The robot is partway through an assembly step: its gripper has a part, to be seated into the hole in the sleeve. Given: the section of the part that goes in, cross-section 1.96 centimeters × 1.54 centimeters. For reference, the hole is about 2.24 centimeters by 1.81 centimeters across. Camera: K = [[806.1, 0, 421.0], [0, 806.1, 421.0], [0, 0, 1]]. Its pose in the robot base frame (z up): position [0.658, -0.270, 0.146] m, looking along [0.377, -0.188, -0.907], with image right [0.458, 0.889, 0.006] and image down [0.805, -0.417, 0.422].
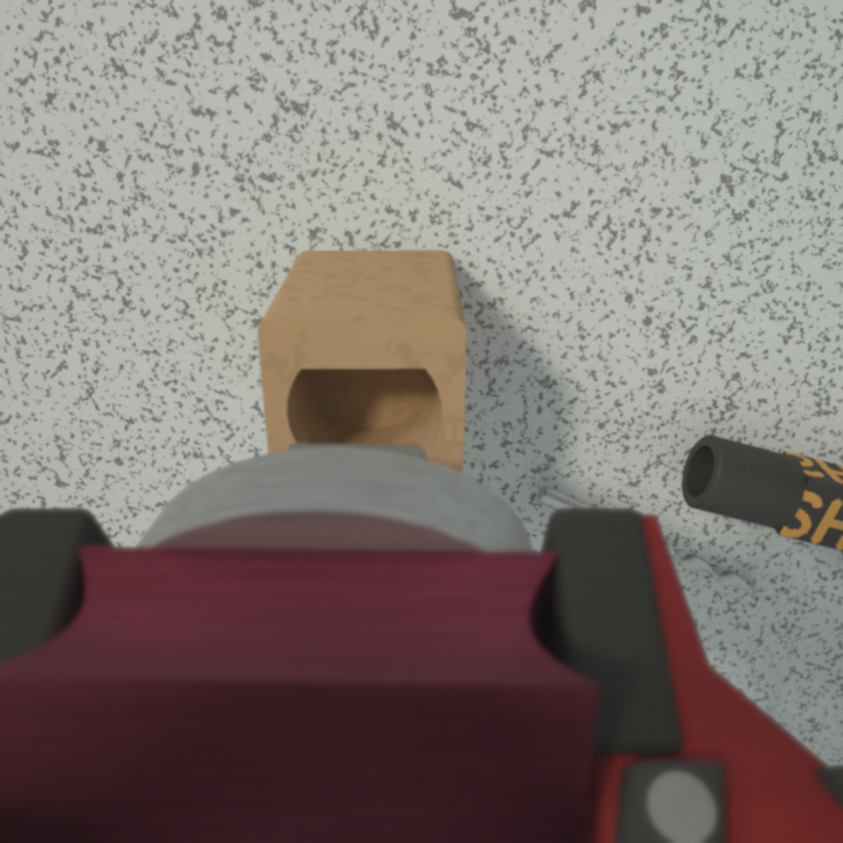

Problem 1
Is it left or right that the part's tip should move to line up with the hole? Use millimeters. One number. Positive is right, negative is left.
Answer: -0.3
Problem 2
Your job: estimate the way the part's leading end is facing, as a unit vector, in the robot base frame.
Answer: [0.10, -0.02, -0.99]
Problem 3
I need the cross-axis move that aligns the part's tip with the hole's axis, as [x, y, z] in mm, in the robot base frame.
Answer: [-1.9, 1.0, 0.0]
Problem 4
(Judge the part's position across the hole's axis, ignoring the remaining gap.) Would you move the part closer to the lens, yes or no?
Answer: Yes
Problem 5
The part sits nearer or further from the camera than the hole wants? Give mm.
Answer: Further, 2.1 mm.
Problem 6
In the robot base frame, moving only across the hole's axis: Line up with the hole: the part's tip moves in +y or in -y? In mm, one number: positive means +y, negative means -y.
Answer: 1.0
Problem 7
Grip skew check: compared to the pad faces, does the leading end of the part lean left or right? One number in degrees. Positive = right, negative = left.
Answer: 1
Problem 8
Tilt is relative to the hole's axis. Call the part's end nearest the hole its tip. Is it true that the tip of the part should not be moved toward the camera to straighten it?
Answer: No
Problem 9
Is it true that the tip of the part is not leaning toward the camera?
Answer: Yes
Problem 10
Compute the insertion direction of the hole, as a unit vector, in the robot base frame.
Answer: [0.00, 0.00, -1.00]
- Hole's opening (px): (364, 413)
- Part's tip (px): (357, 483)
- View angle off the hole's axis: 25°
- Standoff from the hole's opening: 16.6 mm
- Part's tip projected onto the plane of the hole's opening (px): (364, 426)
